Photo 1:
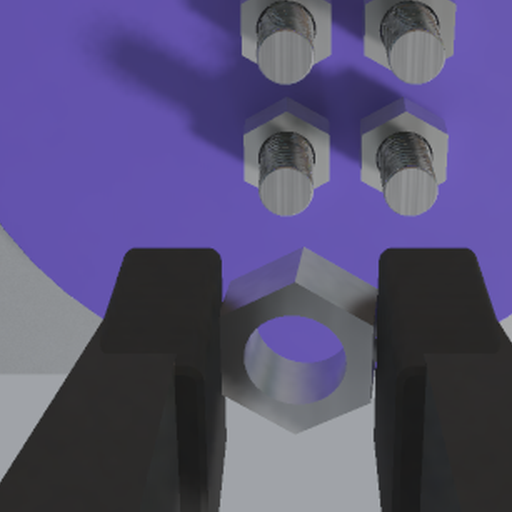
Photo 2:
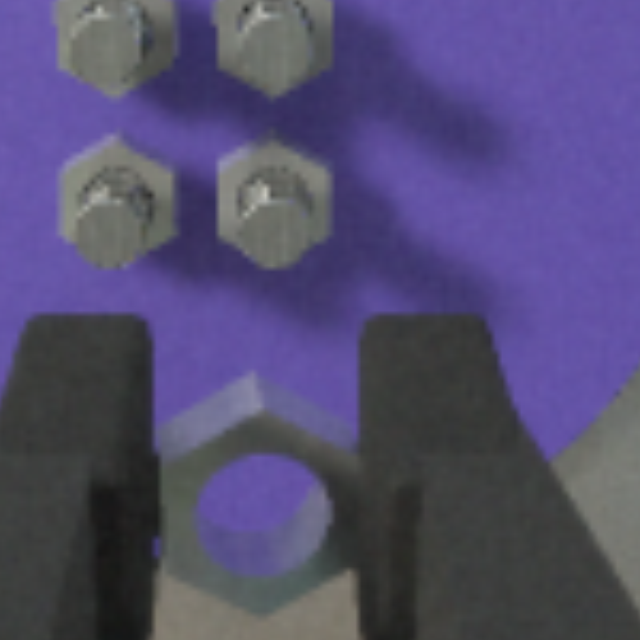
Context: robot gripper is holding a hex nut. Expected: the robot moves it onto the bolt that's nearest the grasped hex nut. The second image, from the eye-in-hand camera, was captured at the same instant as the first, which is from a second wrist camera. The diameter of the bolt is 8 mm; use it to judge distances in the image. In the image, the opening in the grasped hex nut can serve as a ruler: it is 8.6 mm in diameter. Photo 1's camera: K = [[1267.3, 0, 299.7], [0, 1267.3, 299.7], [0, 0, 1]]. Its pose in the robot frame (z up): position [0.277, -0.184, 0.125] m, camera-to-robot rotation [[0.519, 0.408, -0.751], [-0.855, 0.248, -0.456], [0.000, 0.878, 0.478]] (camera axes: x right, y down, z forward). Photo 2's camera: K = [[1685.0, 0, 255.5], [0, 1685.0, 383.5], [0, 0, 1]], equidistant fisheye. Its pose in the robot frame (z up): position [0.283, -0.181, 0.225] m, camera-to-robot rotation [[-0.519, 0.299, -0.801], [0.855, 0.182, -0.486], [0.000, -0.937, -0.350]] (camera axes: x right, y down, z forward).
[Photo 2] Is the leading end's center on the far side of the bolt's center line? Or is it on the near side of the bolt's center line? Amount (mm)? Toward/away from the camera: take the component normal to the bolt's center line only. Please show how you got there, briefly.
Photo 2: leading end at [250, 474], bolt at [275, 234]
Photo 1: leading end at [304, 320], bolt at [285, 57]
Let g be the gap along the axis, d the offset away from photo 2's camera, and s the offset to the right in photo 2
s ≈ -2.3 mm
In photo 2 it looks 16.0 mm out along the axis: 0.27 g + 0.96 d + 0.02 s = 16.0
In photo 1 it looks 22.6 mm out along the axis: 0.3 g - 0.95 d + 0.05 s = 22.6
Solving: g = 68.0 mm, d = -2.4 mm
Answer: Near side, 2.4 mm
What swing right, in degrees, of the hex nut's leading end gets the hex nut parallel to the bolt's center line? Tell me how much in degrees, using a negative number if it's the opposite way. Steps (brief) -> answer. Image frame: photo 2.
Leading end at [250, 474]
10 mm back along its center line: [268, 538]
If it were straight, that would be at [250, 538]
The difference has a component of 18.2 px right
At about 16.19 px/mm, that's 18.2 / 16.19 = 1.1 mm
Its tail end leans asin(1.1 / 10) = 6° that way, so its leading end points left
Answer: +6
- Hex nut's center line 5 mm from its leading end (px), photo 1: [297, 349]
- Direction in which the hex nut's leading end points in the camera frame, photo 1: [0.11, -0.47, 0.87]
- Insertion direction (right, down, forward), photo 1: [0.00, -0.48, 0.88]
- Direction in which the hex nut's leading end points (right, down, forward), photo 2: [-0.11, -0.35, 0.93]
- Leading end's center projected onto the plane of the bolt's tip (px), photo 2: [252, 215]
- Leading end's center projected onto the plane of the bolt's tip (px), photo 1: [302, 72]
